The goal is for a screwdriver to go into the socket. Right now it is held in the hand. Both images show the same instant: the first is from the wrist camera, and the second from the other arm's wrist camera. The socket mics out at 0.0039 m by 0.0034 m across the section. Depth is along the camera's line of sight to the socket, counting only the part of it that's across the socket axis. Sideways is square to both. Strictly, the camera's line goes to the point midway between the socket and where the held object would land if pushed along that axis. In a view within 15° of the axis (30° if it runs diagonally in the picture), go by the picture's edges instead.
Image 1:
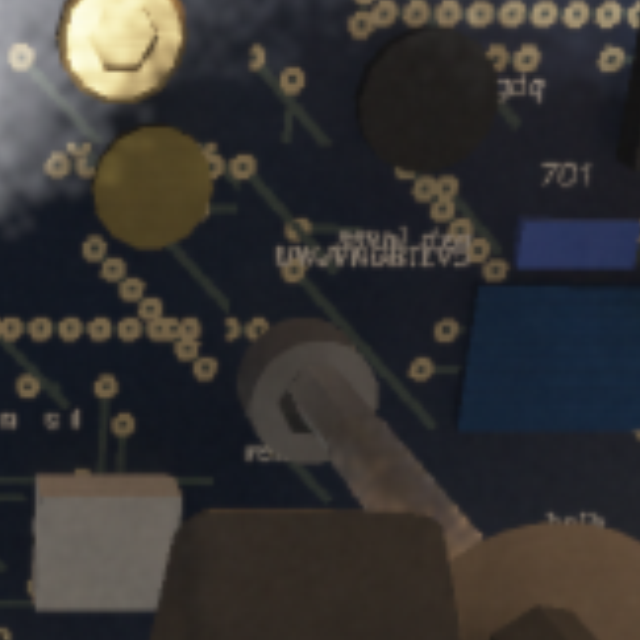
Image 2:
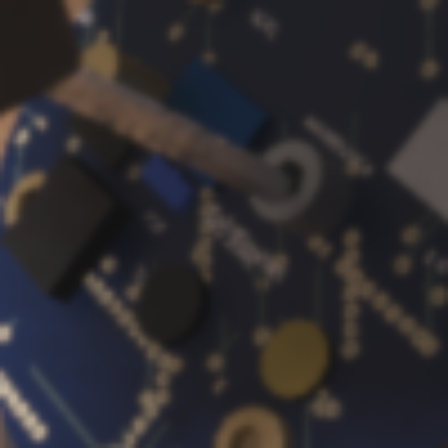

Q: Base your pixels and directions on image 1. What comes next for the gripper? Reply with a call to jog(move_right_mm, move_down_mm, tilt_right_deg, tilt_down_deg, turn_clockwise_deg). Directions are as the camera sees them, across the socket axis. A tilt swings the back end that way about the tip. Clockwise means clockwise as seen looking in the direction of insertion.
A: jog(0.0, 0.8, 0, 2, 0)
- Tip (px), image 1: (316, 389)
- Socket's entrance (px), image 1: (314, 403)
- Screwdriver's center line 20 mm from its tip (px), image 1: (411, 510)
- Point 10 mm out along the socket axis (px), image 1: (354, 466)
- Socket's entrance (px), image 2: (284, 180)
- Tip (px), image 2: (277, 188)
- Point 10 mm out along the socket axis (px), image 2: (208, 136)
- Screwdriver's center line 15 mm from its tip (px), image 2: (154, 125)
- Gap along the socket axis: 0 mm
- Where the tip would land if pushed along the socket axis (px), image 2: (278, 188)
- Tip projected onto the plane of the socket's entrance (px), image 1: (315, 388)
